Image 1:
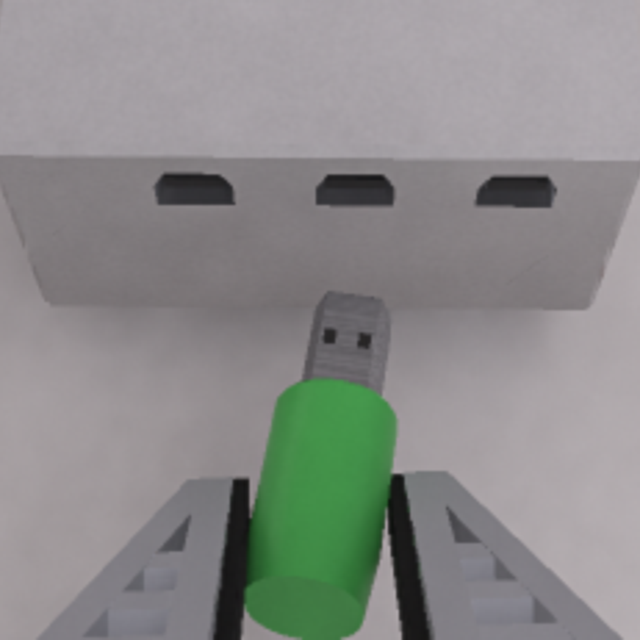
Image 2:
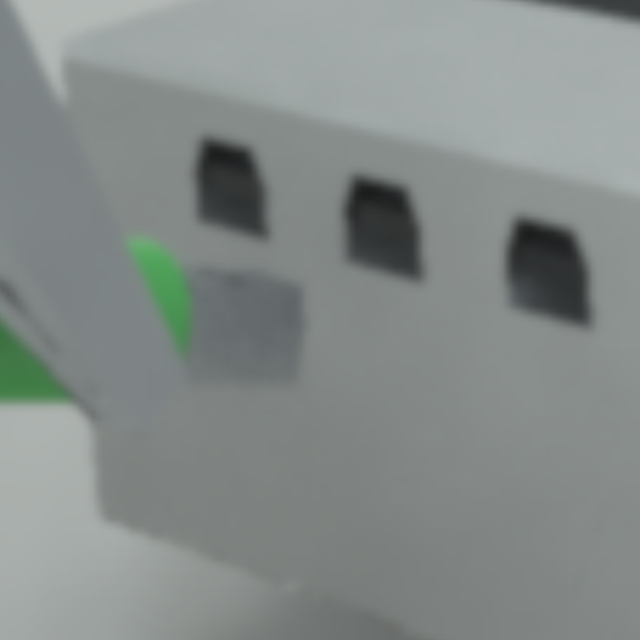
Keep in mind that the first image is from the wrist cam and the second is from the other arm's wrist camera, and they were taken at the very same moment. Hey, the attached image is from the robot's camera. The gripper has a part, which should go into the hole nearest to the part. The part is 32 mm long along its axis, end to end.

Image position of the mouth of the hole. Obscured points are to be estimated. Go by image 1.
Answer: (355, 190)
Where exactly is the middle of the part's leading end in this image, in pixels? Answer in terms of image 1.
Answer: (353, 315)
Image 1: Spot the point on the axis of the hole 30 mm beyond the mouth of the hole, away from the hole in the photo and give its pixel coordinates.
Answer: (355, 480)
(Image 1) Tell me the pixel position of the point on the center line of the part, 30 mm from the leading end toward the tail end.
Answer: (307, 586)
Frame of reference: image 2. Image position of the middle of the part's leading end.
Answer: (274, 324)
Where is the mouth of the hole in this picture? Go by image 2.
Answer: (381, 226)
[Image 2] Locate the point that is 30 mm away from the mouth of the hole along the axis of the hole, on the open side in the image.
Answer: (93, 342)
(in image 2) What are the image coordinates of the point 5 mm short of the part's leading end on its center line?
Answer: (221, 323)
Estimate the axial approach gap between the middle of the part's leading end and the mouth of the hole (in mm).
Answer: 12.0 mm
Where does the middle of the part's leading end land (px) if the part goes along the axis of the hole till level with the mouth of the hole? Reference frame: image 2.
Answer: (384, 279)
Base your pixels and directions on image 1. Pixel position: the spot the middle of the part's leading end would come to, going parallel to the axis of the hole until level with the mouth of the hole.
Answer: (353, 207)
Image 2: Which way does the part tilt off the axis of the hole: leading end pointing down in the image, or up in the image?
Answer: Down
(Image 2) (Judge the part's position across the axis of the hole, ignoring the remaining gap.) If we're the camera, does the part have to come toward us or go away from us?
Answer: toward us
